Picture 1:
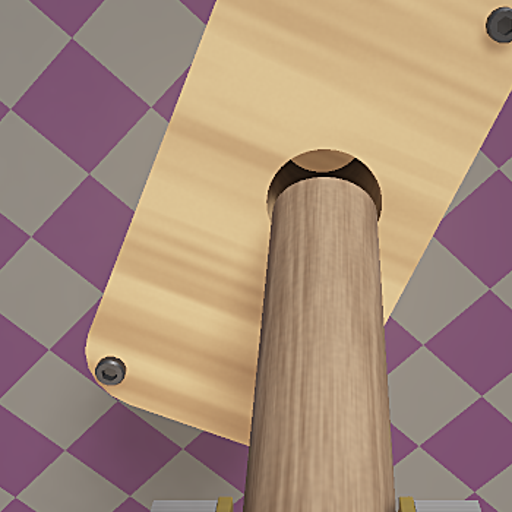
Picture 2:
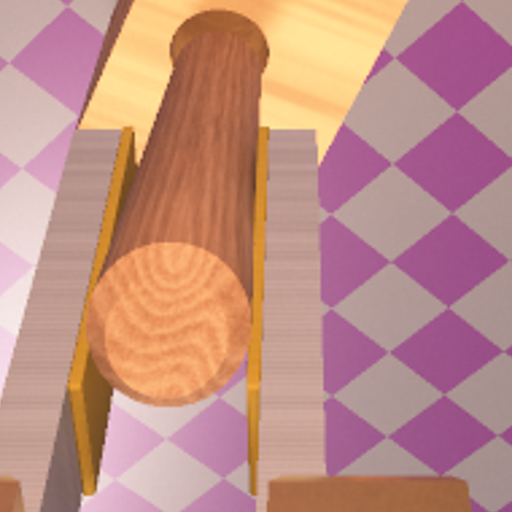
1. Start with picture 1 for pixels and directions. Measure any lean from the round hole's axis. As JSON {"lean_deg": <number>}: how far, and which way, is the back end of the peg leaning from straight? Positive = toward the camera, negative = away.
{"lean_deg": -19.4}
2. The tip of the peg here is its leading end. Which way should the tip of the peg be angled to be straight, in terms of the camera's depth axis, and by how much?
Away from the camera, 19.4°
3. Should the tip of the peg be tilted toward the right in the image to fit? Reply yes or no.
no
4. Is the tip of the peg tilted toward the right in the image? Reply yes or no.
yes
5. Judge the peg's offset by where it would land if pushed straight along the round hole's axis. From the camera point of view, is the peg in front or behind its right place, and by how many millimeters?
In front, 1.1 mm
